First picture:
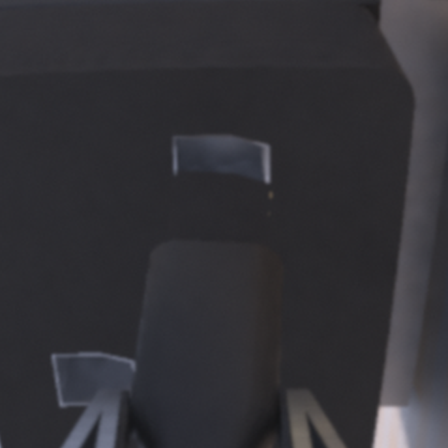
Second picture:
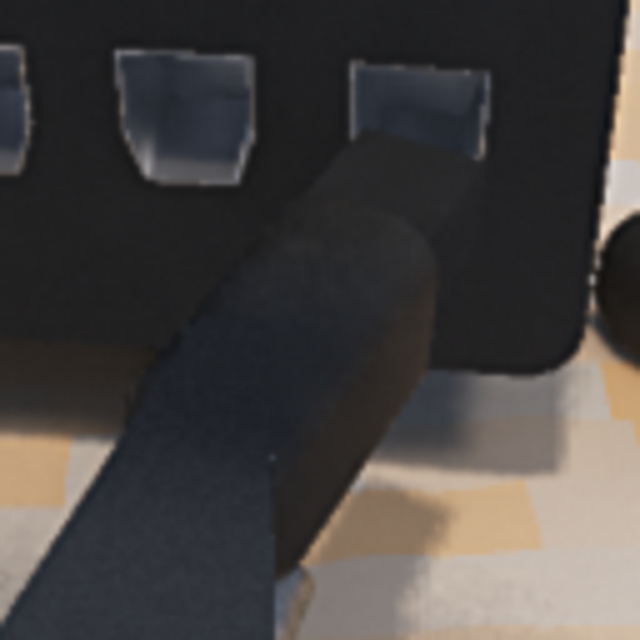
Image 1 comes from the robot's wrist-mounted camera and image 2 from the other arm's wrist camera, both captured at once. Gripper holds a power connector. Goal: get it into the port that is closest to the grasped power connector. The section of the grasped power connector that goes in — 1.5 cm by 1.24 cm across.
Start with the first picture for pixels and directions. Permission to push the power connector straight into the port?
Not yet. Swing the power connector's back end 5 deg to the right and 18 deg nearer to the camera, pivoting on its tip. Shift the power connector 1.1 mm further from the camera. Then slide it straight in.
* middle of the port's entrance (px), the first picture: (221,170)
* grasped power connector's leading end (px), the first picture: (223,198)
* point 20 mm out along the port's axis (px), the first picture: (223,229)
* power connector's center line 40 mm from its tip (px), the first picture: (203,413)
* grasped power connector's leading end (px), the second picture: (419,208)
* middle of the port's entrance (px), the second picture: (416,134)
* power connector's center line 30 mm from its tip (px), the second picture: (283,388)
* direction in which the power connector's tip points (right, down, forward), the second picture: [0.40, -0.61, 0.68]
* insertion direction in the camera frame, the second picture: [0.09, -0.73, 0.67]
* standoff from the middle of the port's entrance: 12.0 mm
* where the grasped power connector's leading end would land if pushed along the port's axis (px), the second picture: (428,135)
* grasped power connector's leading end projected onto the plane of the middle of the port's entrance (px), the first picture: (221,165)
